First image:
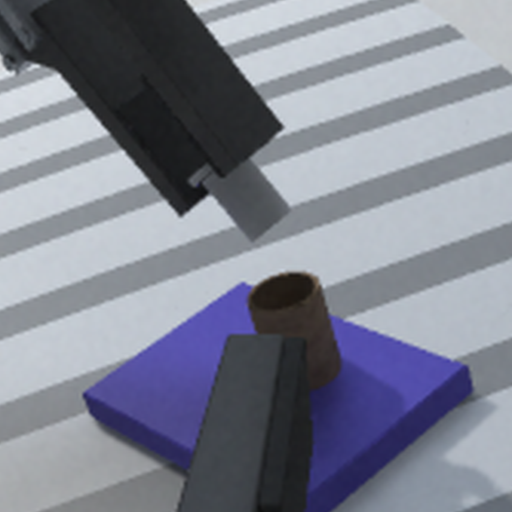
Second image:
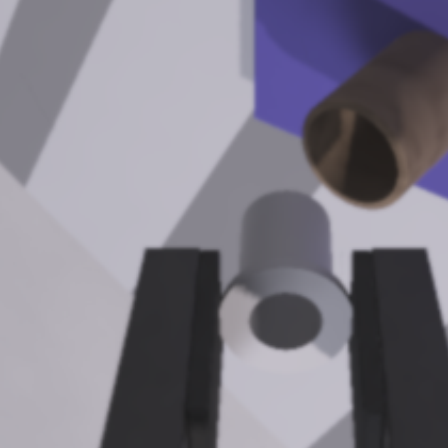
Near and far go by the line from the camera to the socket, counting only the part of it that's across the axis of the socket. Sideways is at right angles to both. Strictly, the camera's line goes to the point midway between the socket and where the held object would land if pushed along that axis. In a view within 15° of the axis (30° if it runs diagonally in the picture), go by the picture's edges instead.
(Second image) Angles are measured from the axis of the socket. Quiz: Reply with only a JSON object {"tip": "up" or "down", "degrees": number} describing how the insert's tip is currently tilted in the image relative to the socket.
{"tip": "up", "degrees": 24.8}

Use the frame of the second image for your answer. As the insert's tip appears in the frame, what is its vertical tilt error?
Tip tilted up

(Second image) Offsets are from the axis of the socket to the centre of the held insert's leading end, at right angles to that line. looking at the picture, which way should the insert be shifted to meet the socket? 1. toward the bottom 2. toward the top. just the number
2

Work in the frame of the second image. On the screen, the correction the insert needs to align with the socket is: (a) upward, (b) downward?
(a) upward

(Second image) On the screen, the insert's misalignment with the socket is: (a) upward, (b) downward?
(b) downward

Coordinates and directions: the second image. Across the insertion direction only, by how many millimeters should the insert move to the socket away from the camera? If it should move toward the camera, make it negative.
-1.7 mm

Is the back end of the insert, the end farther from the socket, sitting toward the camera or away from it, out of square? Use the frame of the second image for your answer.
Toward the camera

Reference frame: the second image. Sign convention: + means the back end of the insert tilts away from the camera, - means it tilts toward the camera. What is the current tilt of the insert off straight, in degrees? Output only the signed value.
-25.7
